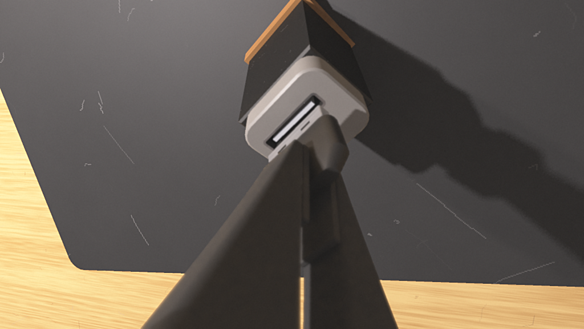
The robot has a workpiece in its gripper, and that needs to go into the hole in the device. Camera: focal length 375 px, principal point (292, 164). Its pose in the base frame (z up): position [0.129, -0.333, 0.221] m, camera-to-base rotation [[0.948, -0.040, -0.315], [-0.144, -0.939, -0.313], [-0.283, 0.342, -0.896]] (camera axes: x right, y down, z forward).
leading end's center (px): (297, 135)
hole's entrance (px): (293, 123)
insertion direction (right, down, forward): [-0.02, -0.60, 0.80]
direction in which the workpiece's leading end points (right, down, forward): [-0.09, -0.59, 0.80]
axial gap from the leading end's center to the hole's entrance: 10 mm
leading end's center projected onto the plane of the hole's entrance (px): (296, 120)

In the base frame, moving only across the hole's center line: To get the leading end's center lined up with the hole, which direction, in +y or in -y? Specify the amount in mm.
1 mm -y

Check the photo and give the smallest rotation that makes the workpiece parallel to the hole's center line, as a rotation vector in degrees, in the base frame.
[0, -4, -1]

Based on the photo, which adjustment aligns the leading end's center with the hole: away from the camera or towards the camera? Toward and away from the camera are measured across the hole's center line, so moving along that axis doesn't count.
away

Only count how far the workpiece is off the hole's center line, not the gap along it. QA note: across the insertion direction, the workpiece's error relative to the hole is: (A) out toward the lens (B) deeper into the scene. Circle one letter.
A

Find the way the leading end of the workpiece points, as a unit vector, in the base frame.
[-0.32, 0.32, -0.89]

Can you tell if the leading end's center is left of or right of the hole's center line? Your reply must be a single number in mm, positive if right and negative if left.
+1

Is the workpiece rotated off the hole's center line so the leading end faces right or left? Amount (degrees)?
4 degrees left

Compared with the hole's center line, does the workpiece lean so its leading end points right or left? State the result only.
left

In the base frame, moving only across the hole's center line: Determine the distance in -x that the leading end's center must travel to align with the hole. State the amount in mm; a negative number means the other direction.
+2

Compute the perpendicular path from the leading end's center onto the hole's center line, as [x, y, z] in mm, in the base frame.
[-1.5, -1.0, 0.1]
